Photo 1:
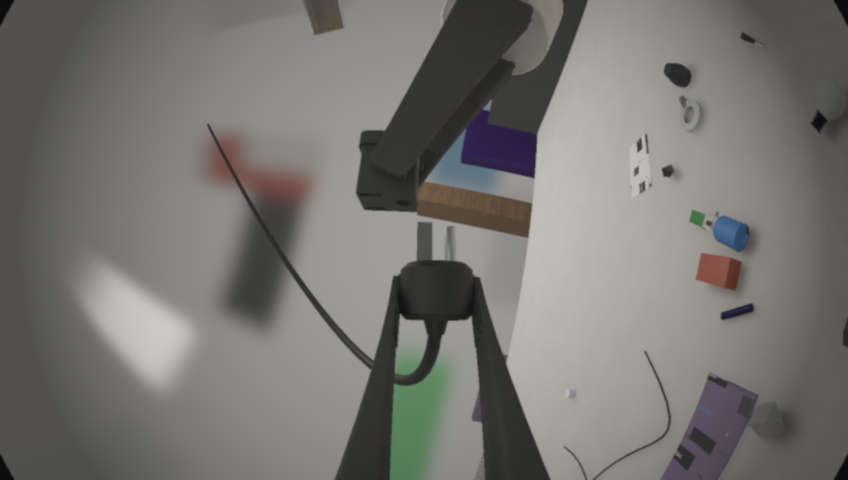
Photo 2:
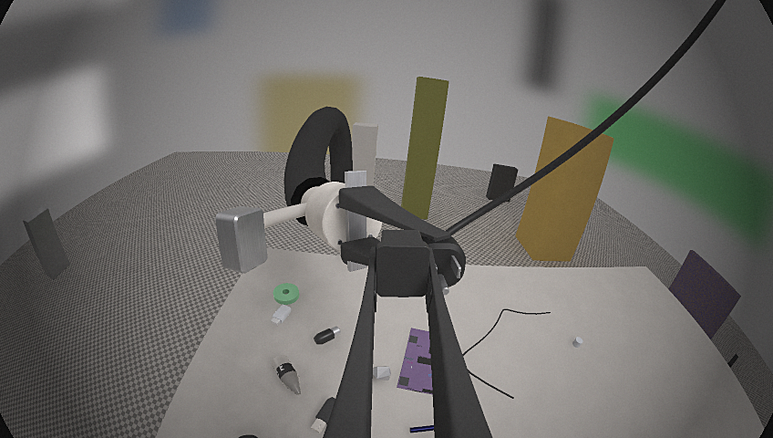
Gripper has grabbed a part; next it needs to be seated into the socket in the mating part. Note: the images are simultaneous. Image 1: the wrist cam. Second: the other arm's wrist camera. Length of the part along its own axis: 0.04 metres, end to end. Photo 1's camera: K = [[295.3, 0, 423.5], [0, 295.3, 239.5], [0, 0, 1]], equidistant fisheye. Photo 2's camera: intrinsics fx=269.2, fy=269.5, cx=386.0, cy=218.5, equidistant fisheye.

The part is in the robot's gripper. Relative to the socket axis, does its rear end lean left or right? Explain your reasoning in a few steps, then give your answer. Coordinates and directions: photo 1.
Tip at (436, 226)
30 mm back along its center line: (436, 296)
If it were straight, that would be at (434, 296)
The difference has a component of 2.1 px right
At about 2.42 px/mm, that's 2.1 / 2.42 = 0.9 mm
Its rear end leans asin(0.9 / 30) = 2° that way, so its tip points left
Answer: right

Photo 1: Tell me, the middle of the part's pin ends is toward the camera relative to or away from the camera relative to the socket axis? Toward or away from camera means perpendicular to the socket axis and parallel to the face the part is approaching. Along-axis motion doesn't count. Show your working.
Photo 1: tip at (436, 226), socket at (387, 202)
Photo 2: tip at (446, 282), socket at (400, 249)
Let g be the gap along the axis, d the offset away from photo 1's camera, and s the offset to the right in photo 1
s ≈ 19.6 mm
In photo 1 it looks 8.6 mm out along the axis: 0.93 g + 0.37 d - 0.04 s = 8.6
In photo 2 it looks 22.3 mm across the axis (right is positive): 1.0 d - 0.09 s = 22.3
Solving: g = 0.5 mm, d = 24.1 mm
Answer: away

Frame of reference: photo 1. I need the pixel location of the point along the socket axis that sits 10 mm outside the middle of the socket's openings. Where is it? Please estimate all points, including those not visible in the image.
(385, 229)

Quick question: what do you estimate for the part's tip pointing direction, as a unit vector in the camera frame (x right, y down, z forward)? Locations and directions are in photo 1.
[0.02, -0.97, 0.26]

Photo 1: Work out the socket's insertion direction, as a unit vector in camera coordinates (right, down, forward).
[0.04, -0.96, 0.26]

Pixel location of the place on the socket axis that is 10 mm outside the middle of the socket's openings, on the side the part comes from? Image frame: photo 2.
(399, 242)

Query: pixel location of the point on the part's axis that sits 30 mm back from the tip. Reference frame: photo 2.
(436, 259)

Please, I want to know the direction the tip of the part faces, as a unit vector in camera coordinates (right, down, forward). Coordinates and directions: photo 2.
[-0.01, 0.26, -0.97]

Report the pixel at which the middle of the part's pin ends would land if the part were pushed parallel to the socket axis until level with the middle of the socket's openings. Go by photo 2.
(446, 282)

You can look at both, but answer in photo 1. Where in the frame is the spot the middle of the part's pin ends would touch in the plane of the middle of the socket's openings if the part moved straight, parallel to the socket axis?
(436, 226)

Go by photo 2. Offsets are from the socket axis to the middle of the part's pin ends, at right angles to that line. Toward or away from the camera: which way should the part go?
Toward the camera

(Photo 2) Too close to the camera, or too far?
Too far.
